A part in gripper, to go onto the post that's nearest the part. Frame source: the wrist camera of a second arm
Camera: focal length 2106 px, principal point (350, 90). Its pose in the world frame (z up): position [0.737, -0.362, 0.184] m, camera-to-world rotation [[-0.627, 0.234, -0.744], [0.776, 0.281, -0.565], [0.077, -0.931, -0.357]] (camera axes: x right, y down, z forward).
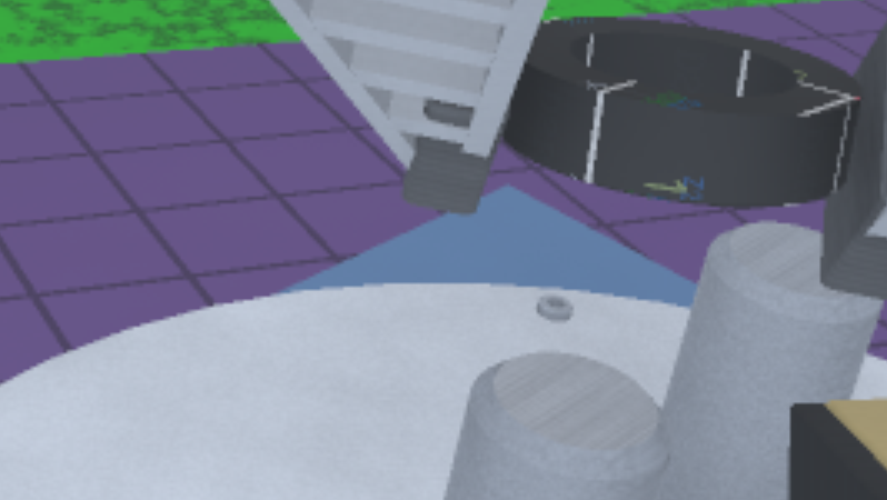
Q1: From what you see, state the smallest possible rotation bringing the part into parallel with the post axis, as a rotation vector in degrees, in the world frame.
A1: [-9, 5, -1]

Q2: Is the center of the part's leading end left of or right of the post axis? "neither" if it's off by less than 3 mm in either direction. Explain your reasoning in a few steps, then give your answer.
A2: Leading end at (669, 149), post at (576, 399)
Gap along the axis ≈ 27.8 mm
Pushed straight on, it lands at (600, 398)
Its miss has a component of 23.3 px right
Scale that way ≈ 10.37 px/mm
Offset = 23.3 / 10.37 = 2.2 mm
=> neither

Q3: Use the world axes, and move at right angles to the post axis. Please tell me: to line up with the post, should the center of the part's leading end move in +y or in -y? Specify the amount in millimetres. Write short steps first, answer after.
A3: Move right ≈ -2.2 mm, along [-0.43, 0.90, -0.12]
Move away from the camera ≈ -1.4 mm, along [-0.90, -0.42, 0.06]
y: -2.2 × 0.9 + -1.4 × -0.42 = -1.4 mm
=> 1.4 mm -y

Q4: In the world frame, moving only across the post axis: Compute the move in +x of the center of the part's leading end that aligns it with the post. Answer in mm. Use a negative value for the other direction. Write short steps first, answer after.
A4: Move right ≈ -2.2 mm, along [-0.43, 0.90, -0.12]
Move away from the camera ≈ -1.4 mm, along [-0.90, -0.42, 0.06]
x: -2.2 × -0.43 + -1.4 × -0.9 = 2.2 mm
=> 2.2

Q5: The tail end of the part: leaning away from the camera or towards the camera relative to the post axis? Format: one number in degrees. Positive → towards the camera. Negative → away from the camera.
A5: -9

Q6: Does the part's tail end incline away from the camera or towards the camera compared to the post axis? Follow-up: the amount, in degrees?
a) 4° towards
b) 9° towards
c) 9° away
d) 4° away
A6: c

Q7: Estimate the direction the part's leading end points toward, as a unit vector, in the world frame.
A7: [0.09, 0.03, -1.00]

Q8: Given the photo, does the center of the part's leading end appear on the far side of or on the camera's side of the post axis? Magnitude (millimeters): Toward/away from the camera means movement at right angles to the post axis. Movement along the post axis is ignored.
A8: 1.4 mm to the far side

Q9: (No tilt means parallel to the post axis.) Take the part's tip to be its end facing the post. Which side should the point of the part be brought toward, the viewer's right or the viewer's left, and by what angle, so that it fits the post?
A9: The viewer's left, 6°

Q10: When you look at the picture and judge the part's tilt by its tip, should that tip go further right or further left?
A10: The tip should go further left.

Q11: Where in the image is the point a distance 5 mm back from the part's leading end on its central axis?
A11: (677, 97)

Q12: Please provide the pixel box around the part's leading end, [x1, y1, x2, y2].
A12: [496, 98, 845, 208]

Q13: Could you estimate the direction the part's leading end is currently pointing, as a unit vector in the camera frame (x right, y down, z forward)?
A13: [-0.11, 0.96, 0.27]

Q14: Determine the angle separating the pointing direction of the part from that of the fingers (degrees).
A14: 45

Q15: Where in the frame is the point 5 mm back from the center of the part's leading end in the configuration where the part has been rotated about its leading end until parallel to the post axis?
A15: (682, 101)

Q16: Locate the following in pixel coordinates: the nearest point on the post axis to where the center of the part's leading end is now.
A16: (643, 149)

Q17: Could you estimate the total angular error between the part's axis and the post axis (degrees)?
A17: 11
